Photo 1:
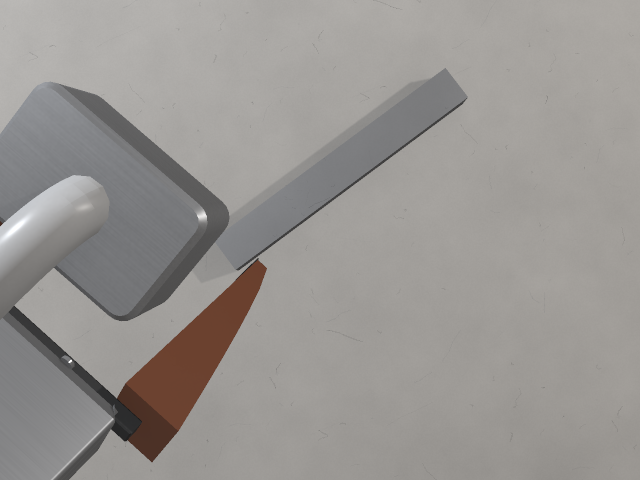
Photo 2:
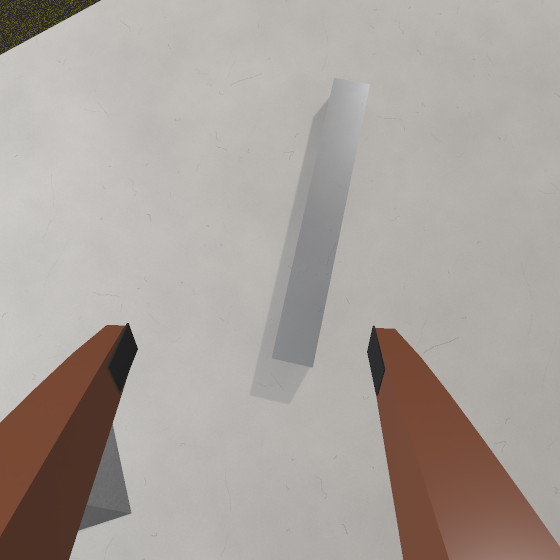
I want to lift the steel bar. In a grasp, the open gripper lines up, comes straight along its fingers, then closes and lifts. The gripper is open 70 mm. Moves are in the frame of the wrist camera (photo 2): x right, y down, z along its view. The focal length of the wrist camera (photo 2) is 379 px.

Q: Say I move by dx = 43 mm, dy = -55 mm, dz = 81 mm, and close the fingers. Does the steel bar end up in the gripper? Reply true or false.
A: true

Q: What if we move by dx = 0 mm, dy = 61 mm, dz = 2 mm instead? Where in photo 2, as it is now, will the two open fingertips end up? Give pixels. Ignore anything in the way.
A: [136, 535] and [368, 540]

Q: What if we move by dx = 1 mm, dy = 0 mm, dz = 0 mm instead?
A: [136, 336] and [372, 338]

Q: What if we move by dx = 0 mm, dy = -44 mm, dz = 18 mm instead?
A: [153, 201] and [357, 203]

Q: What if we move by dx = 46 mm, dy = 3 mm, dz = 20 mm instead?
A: [286, 336] and [487, 338]
